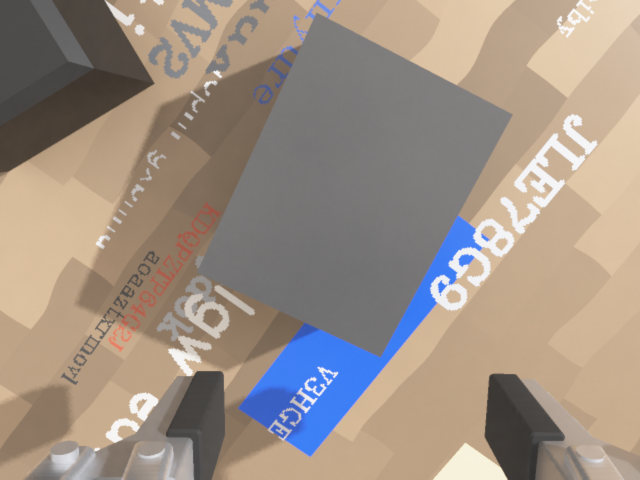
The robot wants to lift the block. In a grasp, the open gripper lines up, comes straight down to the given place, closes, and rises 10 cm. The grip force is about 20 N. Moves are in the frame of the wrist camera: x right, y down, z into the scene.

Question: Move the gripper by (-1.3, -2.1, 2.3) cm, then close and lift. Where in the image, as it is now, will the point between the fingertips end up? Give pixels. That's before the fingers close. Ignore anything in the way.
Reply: (302, 306)

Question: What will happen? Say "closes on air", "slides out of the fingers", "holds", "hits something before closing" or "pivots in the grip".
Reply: slides out of the fingers
